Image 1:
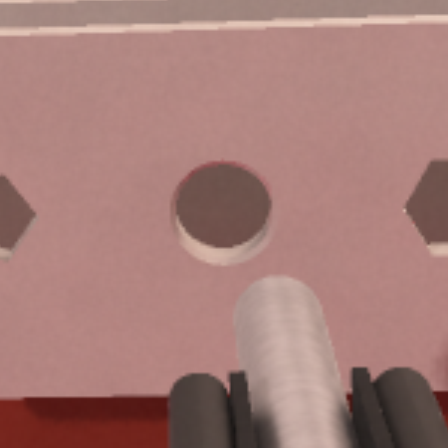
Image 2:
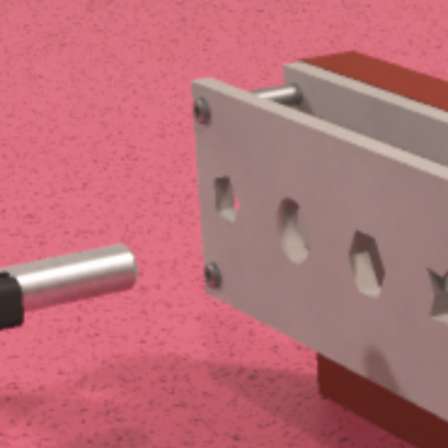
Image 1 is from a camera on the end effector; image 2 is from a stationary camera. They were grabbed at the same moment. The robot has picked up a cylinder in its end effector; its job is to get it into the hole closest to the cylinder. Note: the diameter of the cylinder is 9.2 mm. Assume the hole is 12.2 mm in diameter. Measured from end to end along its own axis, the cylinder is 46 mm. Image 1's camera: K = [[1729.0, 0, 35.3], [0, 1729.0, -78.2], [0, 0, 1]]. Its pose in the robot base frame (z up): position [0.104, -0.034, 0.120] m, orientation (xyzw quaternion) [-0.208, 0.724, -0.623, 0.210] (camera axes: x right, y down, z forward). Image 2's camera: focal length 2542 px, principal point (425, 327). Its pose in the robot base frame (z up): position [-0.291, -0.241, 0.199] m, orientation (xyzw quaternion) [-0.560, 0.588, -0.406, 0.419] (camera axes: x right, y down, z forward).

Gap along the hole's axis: 3.83 cm
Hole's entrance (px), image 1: (224, 213)
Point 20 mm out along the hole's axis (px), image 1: (231, 266)
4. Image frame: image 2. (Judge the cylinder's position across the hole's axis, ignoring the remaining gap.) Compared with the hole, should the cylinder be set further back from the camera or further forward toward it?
Further back
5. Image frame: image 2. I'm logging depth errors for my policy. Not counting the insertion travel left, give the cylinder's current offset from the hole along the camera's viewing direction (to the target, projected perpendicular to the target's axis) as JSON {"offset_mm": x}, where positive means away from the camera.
{"offset_mm": -4.0}
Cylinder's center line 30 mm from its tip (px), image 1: (302, 441)
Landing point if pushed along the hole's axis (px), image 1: (254, 203)
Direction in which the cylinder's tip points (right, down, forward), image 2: [0.85, -0.20, 0.49]
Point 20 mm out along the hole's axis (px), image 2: (205, 249)
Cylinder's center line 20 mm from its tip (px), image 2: (35, 285)
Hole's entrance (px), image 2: (292, 230)
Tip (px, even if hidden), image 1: (277, 314)
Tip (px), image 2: (130, 265)
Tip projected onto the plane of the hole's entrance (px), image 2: (301, 229)
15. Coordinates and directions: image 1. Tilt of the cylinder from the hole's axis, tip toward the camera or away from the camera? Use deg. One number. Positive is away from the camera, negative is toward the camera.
0
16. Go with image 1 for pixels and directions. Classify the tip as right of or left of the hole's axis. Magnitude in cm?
Right, 0.40 cm
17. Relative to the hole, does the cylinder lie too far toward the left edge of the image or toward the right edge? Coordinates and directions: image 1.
It lies too far toward the right edge.
